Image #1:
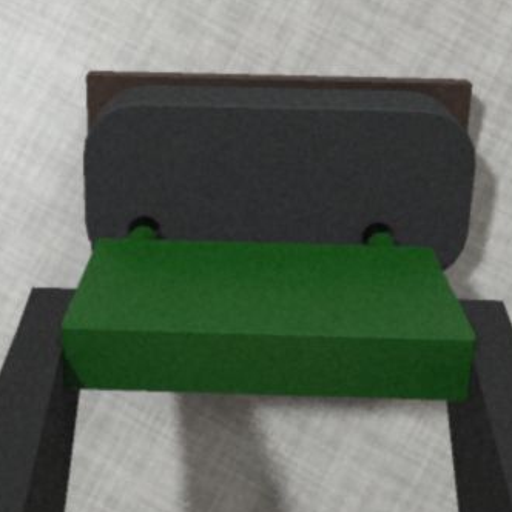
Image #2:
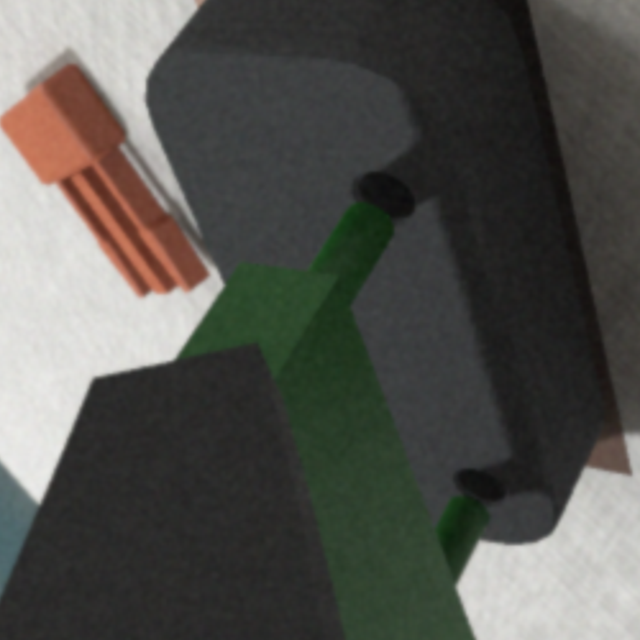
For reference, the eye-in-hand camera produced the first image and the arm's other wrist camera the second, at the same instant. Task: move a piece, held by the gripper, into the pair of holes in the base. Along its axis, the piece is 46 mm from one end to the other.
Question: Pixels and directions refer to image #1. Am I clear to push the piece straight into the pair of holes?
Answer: Yes. It's lined up and straight, so push it straight in.
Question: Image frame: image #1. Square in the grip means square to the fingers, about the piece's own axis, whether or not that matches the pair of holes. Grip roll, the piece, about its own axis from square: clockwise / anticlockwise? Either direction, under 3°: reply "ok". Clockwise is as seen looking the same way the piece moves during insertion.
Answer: ok
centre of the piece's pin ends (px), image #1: [261, 240]
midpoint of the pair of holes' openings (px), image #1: [261, 235]
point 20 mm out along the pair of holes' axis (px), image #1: [263, 278]
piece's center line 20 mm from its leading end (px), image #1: [263, 285]
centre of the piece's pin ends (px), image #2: [426, 375]
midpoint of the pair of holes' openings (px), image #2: [437, 357]
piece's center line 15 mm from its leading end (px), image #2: [366, 485]
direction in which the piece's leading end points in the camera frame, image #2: [0.47, -0.73, 0.50]
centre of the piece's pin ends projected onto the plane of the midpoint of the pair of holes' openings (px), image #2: [437, 357]
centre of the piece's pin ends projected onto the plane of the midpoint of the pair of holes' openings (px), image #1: [261, 235]
